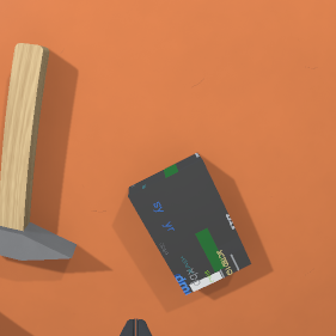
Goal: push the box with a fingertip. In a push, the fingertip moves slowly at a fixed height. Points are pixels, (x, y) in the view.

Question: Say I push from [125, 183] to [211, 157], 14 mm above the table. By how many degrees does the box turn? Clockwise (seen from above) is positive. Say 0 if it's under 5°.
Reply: 8
